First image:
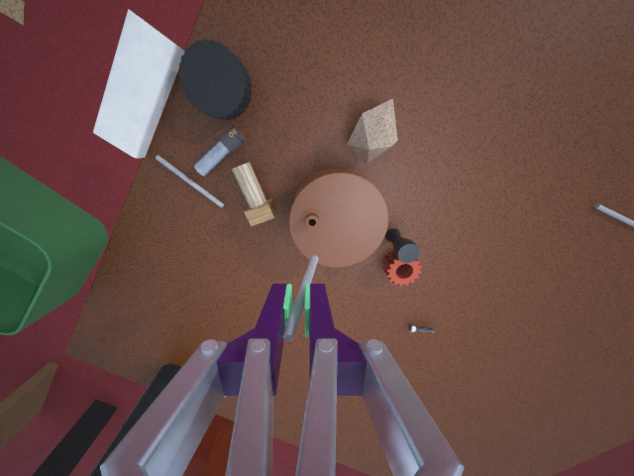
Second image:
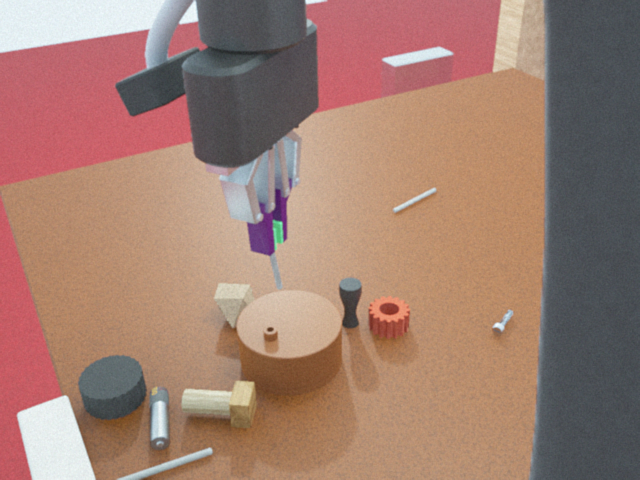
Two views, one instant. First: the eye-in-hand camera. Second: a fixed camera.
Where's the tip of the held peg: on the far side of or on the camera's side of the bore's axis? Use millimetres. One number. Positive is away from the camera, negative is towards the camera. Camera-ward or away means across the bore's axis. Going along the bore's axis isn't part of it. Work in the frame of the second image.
-4

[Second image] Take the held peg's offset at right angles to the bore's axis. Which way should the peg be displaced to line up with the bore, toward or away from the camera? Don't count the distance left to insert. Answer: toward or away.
away

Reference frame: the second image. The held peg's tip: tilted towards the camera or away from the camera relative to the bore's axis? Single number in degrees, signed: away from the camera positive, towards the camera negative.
7

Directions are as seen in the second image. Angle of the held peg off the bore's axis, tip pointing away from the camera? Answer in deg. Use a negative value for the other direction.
7

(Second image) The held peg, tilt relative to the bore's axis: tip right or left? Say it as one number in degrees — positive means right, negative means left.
7

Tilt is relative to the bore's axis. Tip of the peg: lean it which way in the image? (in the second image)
Left

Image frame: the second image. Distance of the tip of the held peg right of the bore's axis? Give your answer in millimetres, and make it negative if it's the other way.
9

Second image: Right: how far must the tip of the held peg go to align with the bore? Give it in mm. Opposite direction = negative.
-9
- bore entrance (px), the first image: (312, 222)
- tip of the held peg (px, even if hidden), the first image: (315, 258)
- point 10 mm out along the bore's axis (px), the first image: (312, 226)
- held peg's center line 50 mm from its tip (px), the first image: (298, 305)
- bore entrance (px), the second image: (270, 329)
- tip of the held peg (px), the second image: (279, 287)
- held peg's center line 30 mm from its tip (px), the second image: (272, 257)
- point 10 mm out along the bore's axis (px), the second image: (269, 319)
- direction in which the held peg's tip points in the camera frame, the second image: [0.13, 0.75, 0.64]
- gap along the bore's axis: 42 mm
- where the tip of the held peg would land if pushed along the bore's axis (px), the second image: (282, 331)
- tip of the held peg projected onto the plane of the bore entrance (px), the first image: (314, 234)

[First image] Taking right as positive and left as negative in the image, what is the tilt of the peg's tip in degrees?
9°
